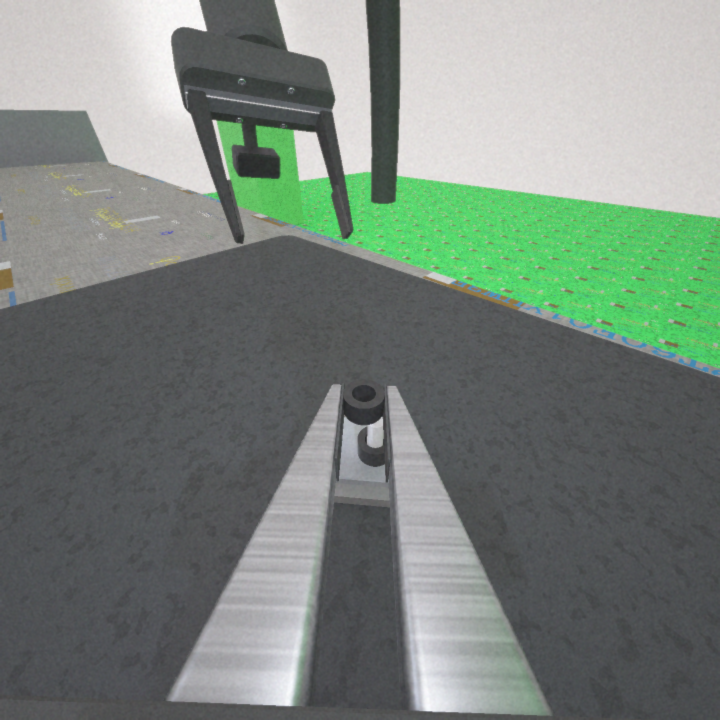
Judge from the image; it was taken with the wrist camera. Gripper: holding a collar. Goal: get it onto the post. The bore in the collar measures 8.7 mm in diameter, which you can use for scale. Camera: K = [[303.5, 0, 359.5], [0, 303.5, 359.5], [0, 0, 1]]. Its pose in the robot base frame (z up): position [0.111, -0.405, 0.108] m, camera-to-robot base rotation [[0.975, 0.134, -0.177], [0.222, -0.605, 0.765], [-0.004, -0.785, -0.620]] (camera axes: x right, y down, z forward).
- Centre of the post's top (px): (375, 421)
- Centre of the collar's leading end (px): (363, 410)
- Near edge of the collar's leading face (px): (362, 426)
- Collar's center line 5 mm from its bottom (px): (363, 401)
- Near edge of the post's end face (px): (375, 427)
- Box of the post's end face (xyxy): [367, 414, 384, 427]
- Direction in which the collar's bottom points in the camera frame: [-0.01, 0.78, 0.62]
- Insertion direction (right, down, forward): [0.00, 0.78, 0.62]
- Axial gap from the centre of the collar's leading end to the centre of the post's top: 0.8 cm
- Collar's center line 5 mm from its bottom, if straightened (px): (363, 401)
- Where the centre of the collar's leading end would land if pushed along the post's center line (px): (363, 423)
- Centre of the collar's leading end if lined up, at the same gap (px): (376, 407)
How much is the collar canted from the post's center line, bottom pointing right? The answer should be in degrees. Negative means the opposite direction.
-1
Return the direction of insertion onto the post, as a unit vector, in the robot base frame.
[0.00, 0.00, -1.00]
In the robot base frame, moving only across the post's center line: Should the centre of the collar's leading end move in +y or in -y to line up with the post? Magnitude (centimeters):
+y, 0.2 cm
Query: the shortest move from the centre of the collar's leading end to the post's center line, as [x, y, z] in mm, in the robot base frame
[4.5, 2.3, 0.0]
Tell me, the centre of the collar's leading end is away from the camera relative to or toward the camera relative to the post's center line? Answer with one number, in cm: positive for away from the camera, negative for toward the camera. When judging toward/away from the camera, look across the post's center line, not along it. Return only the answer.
-0.1
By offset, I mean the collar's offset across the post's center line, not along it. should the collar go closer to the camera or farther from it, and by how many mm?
farther from the camera, 1 mm
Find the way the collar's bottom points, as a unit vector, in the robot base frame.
[-0.01, 0.00, -1.00]
